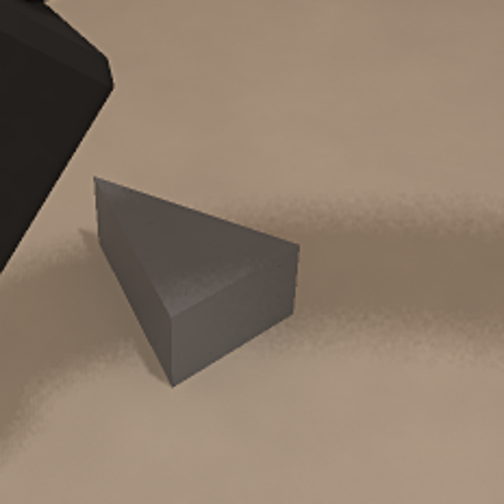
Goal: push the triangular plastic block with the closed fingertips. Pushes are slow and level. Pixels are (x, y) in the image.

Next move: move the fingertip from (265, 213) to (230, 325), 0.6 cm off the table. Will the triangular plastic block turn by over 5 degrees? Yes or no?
Yes
